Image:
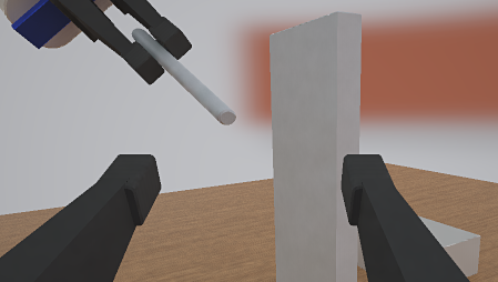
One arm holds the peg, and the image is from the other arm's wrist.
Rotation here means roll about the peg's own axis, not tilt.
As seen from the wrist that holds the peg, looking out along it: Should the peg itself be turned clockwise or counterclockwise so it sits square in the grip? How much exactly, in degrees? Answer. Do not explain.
Counterclockwise, 17 deg
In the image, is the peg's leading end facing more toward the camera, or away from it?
Toward
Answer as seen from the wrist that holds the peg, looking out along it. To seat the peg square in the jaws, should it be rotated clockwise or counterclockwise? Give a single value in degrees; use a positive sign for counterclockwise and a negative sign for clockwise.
17
